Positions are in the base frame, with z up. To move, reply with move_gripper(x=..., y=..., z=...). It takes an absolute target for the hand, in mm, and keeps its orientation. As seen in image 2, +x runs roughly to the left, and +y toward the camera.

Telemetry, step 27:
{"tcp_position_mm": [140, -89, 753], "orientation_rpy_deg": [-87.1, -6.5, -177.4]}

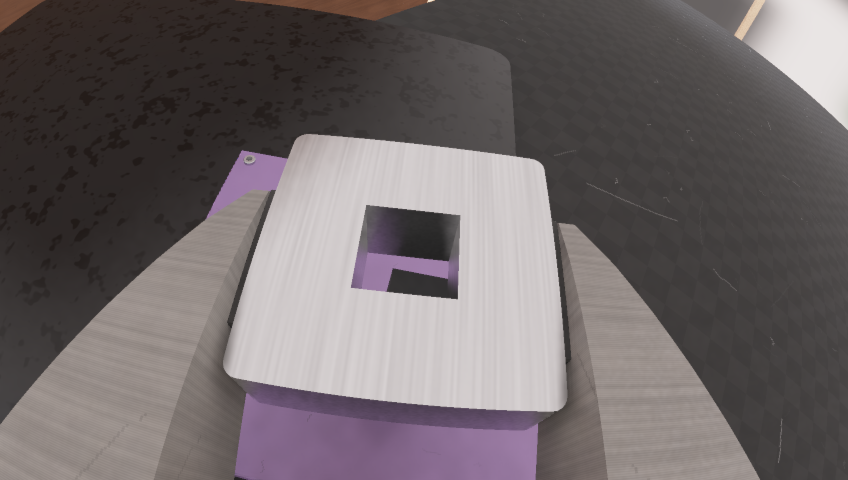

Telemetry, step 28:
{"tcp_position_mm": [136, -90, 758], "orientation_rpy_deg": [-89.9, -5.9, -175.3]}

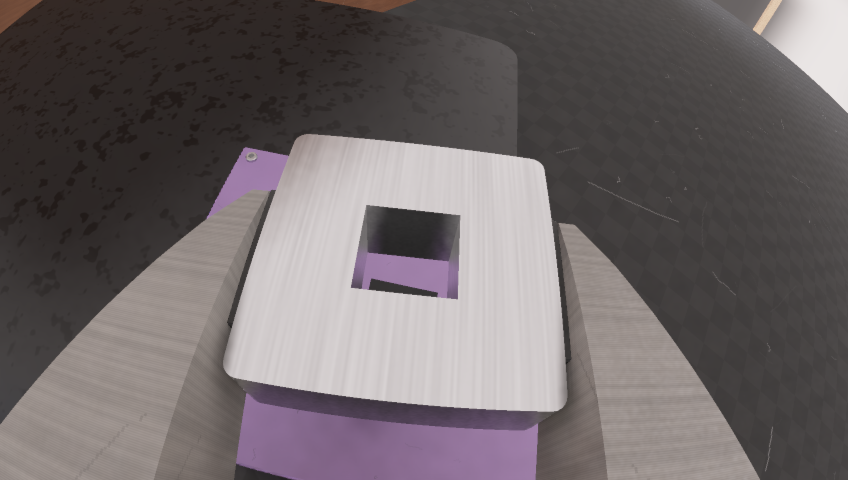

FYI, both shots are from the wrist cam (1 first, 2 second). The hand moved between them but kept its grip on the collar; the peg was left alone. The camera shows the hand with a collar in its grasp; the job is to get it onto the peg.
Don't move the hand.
move_gripper(x=136, y=-90, z=758)
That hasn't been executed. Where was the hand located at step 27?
[140, -89, 753]
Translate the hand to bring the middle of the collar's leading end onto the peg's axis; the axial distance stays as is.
move_gripper(x=136, y=-90, z=758)
